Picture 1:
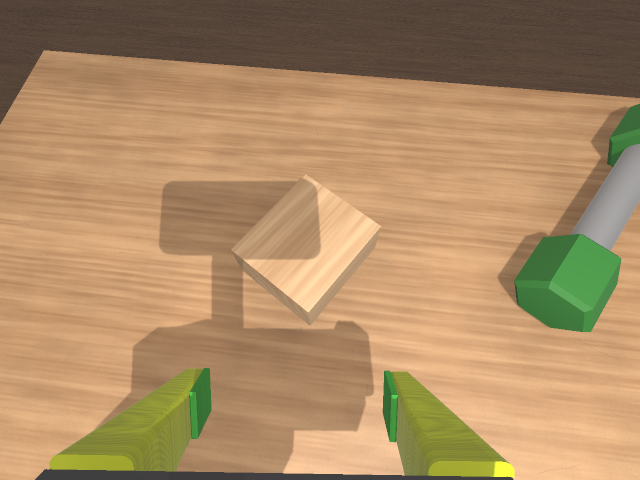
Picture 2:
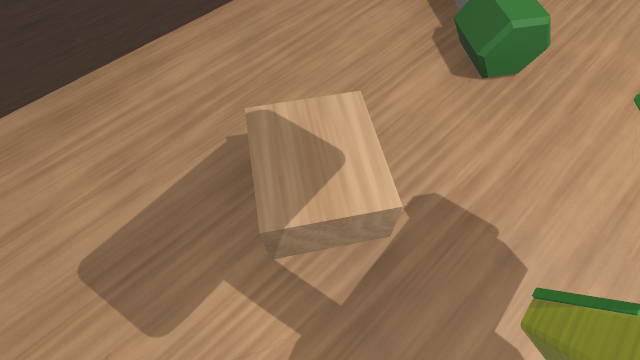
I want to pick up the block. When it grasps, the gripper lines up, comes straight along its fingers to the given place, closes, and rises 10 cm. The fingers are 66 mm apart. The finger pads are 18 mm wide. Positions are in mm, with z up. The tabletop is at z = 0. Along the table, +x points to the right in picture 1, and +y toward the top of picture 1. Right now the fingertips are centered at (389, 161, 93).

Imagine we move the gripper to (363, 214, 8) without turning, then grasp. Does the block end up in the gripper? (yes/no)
no

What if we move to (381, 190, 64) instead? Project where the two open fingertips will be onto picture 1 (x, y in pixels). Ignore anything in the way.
(218, 329) and (355, 331)

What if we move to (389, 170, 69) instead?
(226, 372) and (374, 374)

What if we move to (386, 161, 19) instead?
(241, 400) and (360, 402)

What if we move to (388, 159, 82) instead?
(214, 397) and (377, 399)

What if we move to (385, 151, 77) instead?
(209, 417) and (371, 420)

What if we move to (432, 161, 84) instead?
(324, 390) and (488, 393)

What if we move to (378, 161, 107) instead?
(169, 385) and (357, 388)
